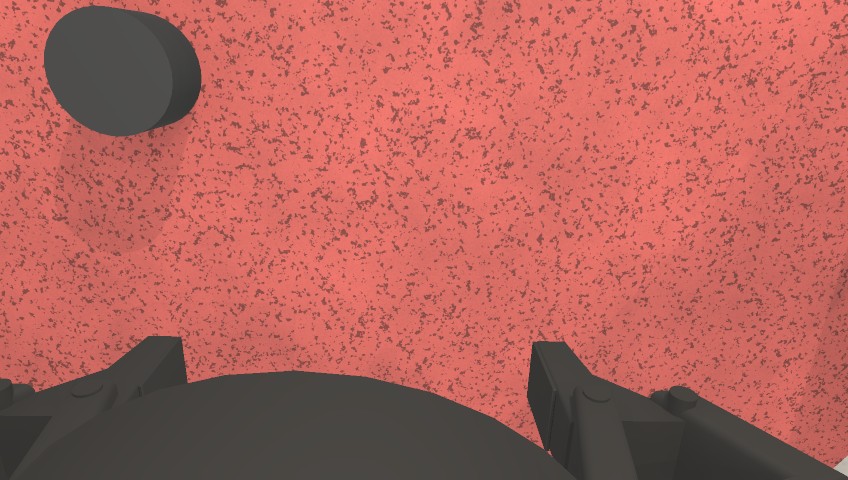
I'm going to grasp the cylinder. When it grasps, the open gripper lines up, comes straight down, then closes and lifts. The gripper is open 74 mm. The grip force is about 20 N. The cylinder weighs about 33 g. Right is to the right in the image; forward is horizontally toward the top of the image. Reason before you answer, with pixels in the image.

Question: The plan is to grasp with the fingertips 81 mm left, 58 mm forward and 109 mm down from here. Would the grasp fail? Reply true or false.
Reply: Open fingertips: [59, 66] and [262, 72]
Their height above the table: 8 mm
Way in: clear.
The fingers overlap it by 18 mm from their tips.
Width at the pads: 42 mm
Once gripped, the pads press on it head-on.
Weight: about 33 g
Center of mass: [128, 72], 1 mm horizontally from the middle of where it's gripped
The pads can hold that.
Answer: false
